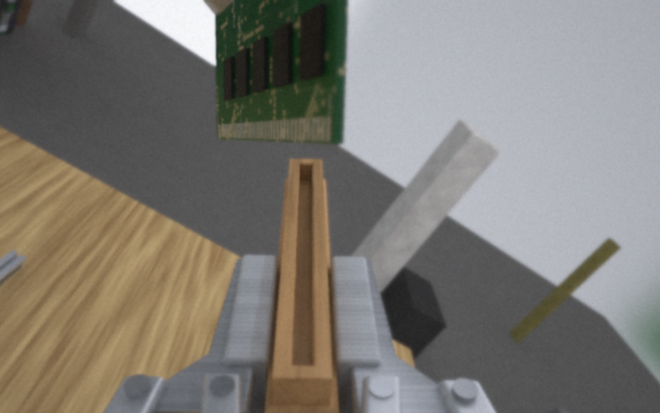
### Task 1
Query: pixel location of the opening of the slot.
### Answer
[304, 235]
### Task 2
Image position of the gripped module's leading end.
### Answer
[259, 140]
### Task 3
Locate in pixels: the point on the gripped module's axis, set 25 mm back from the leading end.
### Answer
[259, 19]
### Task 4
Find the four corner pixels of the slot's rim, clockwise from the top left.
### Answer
[299, 163], [312, 163], [313, 364], [291, 363]
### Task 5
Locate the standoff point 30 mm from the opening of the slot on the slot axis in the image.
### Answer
[306, 118]
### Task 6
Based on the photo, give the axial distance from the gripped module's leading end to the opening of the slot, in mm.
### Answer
24.6 mm
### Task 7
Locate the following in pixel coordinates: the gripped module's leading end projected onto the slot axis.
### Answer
[306, 141]
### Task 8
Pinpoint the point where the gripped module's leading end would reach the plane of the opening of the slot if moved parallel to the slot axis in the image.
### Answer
[262, 234]
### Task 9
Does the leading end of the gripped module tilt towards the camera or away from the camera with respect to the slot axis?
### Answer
towards
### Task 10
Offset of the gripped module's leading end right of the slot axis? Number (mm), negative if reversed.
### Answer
-10.4
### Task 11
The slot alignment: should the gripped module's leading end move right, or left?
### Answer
right
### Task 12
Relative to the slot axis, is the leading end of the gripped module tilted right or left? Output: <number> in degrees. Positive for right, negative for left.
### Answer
-1.2
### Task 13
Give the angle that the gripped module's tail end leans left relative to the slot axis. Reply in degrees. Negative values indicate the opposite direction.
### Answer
-1.2
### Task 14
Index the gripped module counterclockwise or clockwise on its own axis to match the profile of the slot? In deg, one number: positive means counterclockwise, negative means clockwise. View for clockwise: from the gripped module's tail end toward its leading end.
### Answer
-21.5
